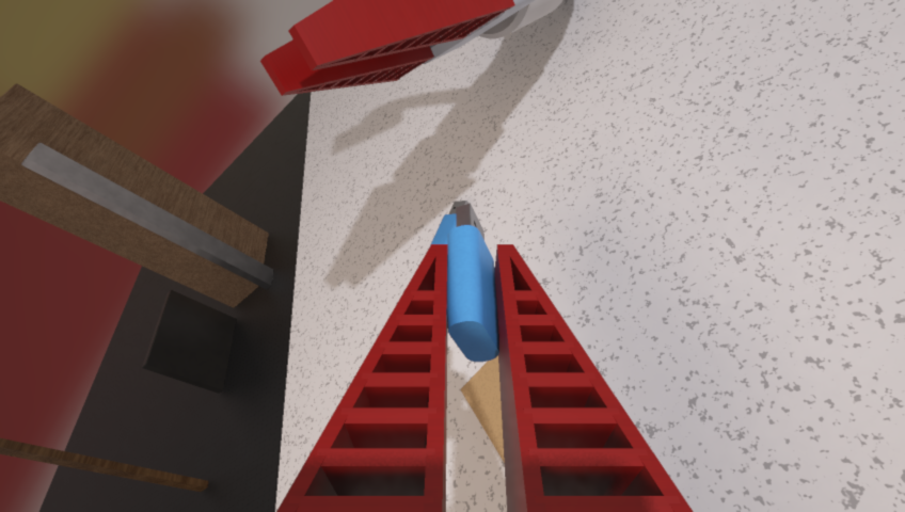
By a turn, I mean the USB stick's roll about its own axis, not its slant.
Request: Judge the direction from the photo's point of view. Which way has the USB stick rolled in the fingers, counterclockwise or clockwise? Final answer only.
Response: counterclockwise
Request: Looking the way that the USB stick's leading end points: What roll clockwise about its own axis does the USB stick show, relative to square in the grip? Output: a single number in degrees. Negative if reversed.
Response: -22
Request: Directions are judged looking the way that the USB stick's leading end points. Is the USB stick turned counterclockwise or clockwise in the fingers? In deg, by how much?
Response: 22 deg counterclockwise
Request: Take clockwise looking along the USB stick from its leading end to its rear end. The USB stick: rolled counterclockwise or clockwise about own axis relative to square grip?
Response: clockwise
